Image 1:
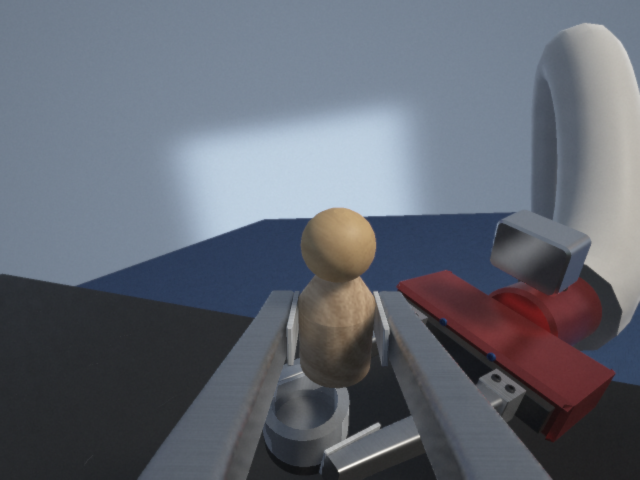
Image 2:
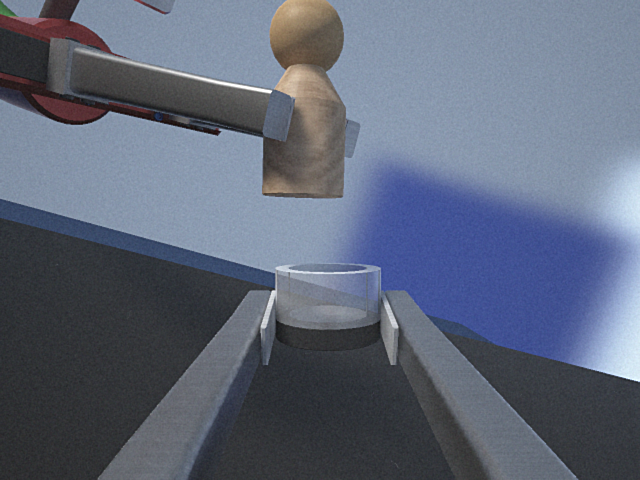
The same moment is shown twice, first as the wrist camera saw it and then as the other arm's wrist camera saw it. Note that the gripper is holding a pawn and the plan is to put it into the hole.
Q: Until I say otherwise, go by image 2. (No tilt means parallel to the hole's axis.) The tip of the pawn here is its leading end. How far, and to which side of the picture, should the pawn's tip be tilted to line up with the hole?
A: 2° to the right
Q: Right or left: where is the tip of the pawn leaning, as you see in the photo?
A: left
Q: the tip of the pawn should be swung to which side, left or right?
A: right
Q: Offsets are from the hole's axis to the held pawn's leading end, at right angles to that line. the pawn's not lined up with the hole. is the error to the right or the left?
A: to the left
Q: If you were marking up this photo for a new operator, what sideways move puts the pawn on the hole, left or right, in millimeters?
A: Right, 8.5 mm
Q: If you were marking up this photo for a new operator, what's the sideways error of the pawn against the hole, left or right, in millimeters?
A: Left, 8.5 mm
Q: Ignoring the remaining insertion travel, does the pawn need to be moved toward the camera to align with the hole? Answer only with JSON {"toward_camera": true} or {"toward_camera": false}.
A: {"toward_camera": false}
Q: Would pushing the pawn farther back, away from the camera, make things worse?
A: No
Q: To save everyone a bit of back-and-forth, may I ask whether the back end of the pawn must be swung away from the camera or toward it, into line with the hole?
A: Away
